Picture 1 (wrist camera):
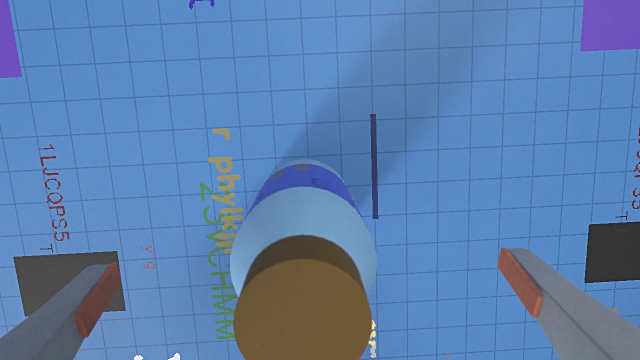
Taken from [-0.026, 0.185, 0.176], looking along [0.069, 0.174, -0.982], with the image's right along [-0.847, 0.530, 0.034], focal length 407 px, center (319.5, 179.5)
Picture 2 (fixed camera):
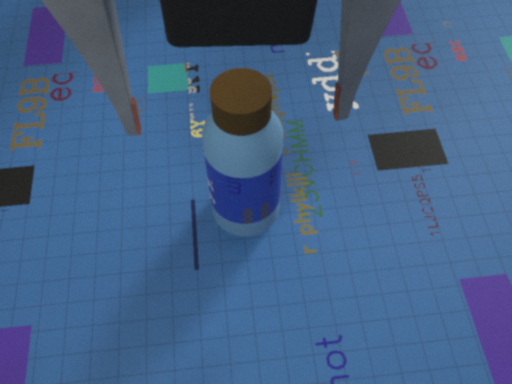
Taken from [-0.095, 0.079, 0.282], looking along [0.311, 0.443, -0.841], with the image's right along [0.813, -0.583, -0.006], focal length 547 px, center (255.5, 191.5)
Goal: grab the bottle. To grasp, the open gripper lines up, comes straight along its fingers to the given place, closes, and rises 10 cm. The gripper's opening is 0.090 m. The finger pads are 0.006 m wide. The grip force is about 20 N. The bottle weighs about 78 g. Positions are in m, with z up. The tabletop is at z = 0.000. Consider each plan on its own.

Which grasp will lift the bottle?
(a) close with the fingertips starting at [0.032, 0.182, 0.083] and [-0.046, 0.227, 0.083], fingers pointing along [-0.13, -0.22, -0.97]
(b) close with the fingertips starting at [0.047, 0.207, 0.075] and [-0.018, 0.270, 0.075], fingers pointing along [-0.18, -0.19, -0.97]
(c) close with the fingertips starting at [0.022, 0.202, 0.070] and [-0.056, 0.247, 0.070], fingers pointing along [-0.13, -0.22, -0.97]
(c)

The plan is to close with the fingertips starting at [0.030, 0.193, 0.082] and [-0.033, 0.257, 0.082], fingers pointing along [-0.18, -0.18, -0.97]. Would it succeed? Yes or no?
Yes

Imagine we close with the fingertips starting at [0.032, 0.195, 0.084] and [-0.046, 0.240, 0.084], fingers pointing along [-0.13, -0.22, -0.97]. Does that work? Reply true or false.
true
